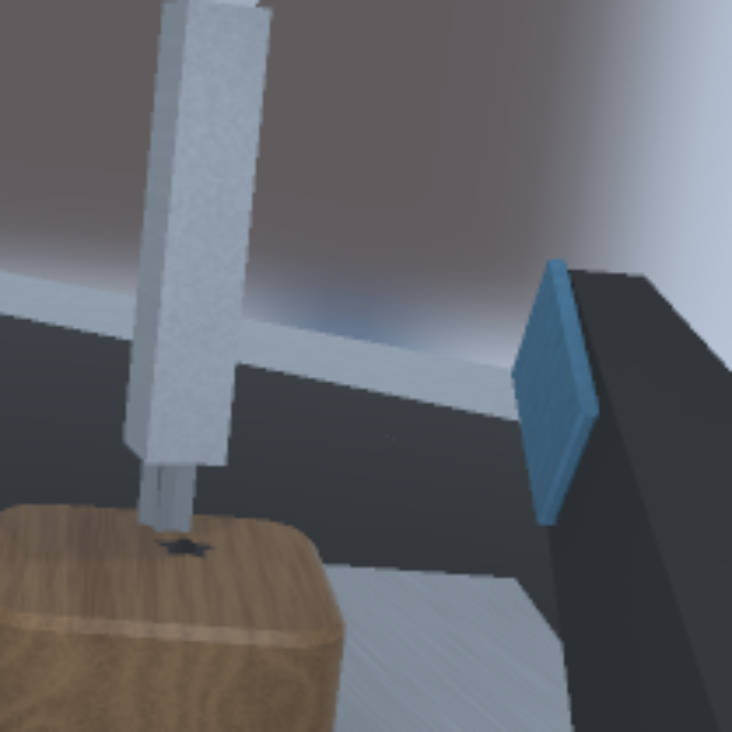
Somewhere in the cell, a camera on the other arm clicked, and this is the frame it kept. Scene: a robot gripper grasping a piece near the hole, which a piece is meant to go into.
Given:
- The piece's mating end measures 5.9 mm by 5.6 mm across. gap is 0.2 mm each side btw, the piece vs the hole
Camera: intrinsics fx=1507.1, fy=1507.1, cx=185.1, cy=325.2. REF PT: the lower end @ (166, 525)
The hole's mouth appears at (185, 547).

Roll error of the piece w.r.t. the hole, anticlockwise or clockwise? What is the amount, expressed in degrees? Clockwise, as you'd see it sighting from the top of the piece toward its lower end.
Can't tell exactly from this view: somewhere between 8.0° clockwise and 22.0° anticlockwise. I'd look again from closer, or from another side.

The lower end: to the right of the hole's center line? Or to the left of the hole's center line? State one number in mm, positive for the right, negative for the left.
-2

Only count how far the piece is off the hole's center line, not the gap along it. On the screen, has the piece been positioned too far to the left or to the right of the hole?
It has been positioned too far to the left.

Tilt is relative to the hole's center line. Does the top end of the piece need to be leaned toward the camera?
Yes

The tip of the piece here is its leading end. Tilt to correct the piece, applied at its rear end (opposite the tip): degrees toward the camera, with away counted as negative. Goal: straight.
2.2°

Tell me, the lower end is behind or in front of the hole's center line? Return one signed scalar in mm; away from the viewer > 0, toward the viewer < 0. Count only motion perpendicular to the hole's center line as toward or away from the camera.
6

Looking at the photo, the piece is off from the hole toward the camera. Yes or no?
No

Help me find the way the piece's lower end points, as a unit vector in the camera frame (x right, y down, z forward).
[-0.09, 0.98, 0.15]

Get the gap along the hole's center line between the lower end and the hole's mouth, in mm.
0

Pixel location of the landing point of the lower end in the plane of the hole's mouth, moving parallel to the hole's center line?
(166, 527)

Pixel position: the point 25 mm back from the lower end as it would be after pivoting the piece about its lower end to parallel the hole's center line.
(188, 289)
